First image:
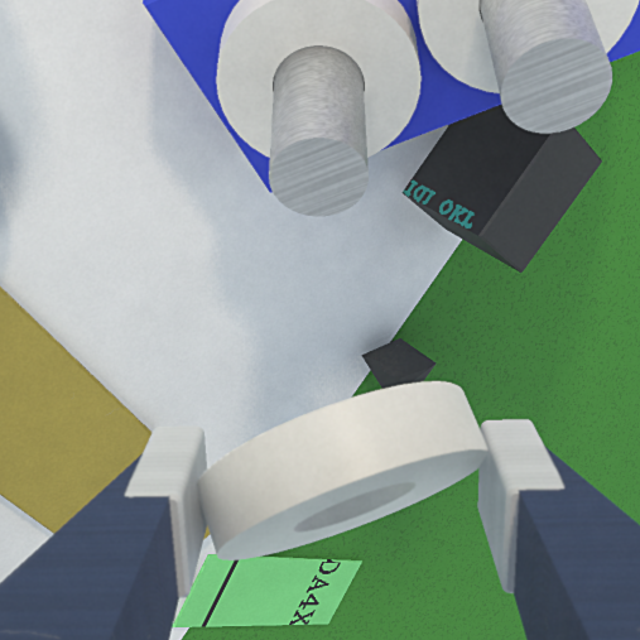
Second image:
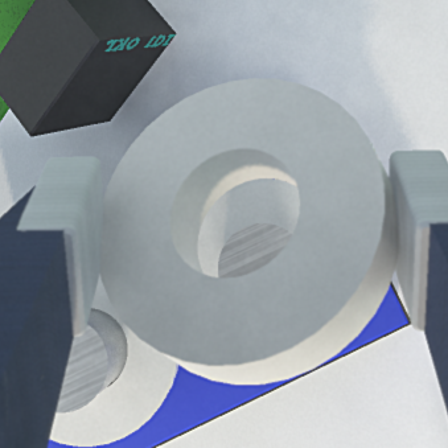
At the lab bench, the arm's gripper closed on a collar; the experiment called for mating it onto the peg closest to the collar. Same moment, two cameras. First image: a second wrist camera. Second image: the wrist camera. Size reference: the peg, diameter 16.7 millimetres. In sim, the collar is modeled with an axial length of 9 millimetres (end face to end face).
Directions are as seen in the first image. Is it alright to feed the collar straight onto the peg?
Not yet. Tilt the collar's rear end 19.5° to the left and 20.7° toward the viewer, pivoting on its leading end. Move the collar 1.6 mm to the left and 4.6 mm toward the viewer. Then slide it straight on.
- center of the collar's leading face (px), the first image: [331, 442]
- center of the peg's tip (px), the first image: [318, 178]
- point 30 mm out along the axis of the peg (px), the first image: [318, 310]
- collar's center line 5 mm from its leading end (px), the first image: [343, 477]
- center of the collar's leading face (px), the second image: [257, 237]
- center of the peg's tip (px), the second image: [263, 269]
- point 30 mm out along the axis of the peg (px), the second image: [266, 271]
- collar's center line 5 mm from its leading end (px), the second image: [245, 223]
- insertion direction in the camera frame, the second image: [0.03, 0.19, 0.98]
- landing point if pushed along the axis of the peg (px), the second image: [254, 243]
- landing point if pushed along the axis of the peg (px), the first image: [328, 199]
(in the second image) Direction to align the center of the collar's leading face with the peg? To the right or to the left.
right
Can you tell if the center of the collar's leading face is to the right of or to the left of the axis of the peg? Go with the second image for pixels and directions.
left
